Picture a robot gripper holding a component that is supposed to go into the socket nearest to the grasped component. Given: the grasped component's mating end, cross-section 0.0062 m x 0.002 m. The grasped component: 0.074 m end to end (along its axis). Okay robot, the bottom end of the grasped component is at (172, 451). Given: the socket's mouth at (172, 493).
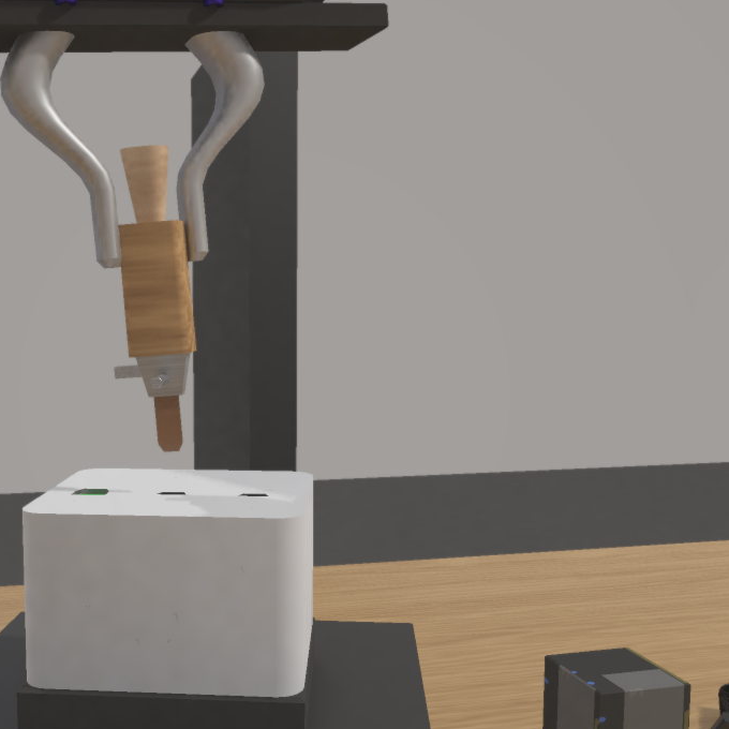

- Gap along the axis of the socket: 10.6 mm
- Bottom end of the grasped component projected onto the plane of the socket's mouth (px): (172, 493)
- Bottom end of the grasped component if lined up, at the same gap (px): (171, 451)
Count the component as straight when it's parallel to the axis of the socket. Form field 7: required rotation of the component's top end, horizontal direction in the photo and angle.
Right, 5°
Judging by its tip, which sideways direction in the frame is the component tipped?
Right
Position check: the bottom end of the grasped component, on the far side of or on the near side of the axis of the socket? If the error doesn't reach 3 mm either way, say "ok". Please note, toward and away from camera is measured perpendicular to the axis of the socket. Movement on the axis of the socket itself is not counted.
ok
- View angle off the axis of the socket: 78°
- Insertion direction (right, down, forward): [0.00, 0.99, 0.10]
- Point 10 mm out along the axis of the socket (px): (171, 453)
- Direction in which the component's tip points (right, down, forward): [0.08, 0.99, 0.11]
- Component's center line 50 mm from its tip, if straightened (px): (170, 247)
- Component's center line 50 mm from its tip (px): (153, 247)
